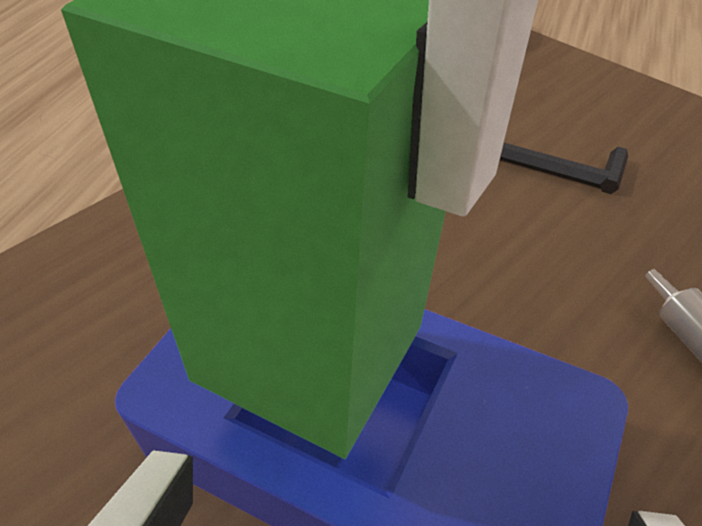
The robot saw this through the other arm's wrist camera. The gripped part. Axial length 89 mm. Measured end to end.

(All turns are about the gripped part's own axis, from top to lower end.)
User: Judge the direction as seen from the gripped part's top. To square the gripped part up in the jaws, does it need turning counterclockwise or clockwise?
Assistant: clockwise
